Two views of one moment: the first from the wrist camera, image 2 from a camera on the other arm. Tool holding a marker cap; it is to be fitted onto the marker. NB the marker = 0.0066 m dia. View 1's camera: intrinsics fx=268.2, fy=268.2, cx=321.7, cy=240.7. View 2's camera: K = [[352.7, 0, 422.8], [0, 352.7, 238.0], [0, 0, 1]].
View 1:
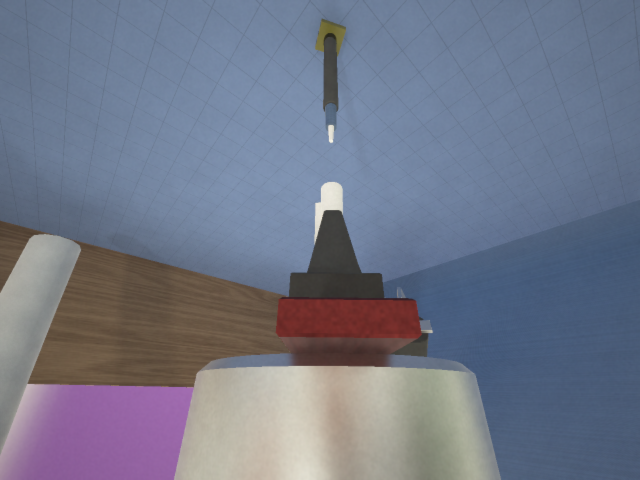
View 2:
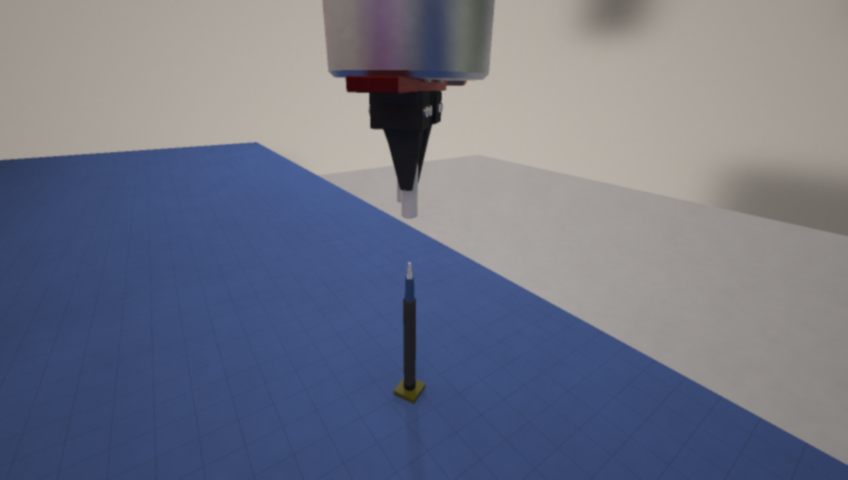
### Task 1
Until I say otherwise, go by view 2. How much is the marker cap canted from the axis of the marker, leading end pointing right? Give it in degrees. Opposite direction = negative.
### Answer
0

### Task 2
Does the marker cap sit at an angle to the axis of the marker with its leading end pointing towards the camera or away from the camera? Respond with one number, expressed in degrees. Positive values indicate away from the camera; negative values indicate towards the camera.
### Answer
0
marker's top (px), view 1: [331, 141]
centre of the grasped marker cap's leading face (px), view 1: [331, 188]
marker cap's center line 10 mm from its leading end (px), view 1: [331, 206]
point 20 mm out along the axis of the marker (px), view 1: [331, 169]
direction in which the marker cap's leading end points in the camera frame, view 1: [0.01, -0.87, 0.49]
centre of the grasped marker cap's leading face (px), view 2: [409, 215]
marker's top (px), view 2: [409, 263]
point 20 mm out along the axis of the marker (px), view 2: [409, 234]
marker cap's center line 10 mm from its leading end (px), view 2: [409, 200]
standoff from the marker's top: 32.1 mm
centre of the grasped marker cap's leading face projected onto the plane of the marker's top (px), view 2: [409, 263]
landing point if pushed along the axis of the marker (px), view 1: [331, 141]

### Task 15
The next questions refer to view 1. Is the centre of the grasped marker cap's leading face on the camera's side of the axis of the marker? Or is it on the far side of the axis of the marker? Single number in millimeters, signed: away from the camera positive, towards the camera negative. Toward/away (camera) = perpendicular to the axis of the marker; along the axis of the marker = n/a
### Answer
0.0
